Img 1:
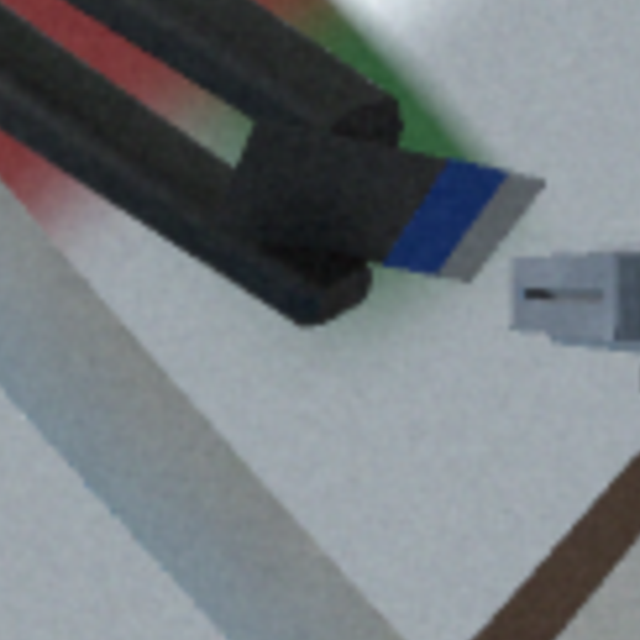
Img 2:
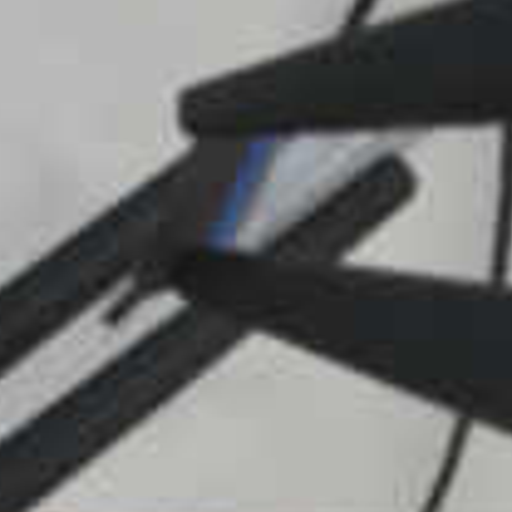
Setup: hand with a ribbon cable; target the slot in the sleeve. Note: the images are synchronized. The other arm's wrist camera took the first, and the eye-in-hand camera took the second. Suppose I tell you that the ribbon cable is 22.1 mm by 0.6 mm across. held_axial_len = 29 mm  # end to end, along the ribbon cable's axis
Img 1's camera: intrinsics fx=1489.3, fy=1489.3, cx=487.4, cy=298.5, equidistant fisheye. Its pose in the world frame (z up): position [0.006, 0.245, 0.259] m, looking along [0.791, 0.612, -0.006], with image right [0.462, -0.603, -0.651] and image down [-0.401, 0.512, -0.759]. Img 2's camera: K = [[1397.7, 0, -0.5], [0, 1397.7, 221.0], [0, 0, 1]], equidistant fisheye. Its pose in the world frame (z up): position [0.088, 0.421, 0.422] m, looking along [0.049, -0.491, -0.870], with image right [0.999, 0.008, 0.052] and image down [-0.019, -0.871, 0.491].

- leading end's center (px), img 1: x=506, y=234
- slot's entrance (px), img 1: x=558, y=295
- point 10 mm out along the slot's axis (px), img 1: x=469, y=293
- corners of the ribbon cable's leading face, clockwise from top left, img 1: x=545, y=180, x=545, y=186, x=471, y=282, x=471, y=277
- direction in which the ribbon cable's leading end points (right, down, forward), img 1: [0.94, 0.18, 0.29]
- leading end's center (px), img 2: x=254, y=198
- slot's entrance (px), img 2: x=276, y=148
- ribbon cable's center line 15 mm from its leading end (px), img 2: x=207, y=211
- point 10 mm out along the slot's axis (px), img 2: x=239, y=145
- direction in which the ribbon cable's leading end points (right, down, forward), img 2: [0.55, -0.12, 0.82]
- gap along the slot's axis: 7.3 mm
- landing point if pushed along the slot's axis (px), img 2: x=281, y=198
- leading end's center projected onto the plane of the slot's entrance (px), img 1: x=572, y=236

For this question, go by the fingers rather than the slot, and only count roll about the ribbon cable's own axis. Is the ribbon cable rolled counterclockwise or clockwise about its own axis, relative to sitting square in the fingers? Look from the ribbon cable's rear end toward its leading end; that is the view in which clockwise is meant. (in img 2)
clockwise

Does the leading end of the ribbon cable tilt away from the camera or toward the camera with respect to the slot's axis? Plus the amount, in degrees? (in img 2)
7° away

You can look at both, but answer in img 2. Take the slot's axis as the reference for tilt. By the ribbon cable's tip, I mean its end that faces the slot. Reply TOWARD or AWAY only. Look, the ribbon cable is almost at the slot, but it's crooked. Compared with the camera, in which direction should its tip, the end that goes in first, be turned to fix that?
TOWARD

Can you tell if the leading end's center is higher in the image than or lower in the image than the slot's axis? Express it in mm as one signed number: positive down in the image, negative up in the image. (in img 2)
7.0

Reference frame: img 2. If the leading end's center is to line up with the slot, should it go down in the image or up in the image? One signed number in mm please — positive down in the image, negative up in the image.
-7.0

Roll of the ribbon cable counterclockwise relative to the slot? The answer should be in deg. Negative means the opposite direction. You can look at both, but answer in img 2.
26

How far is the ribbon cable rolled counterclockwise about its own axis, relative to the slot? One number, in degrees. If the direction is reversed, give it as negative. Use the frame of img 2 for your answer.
26

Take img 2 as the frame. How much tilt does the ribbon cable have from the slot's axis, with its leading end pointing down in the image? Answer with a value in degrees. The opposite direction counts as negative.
-6

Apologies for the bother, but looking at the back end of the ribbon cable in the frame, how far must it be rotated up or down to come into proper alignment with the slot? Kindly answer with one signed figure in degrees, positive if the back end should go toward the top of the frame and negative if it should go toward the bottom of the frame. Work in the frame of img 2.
+6°
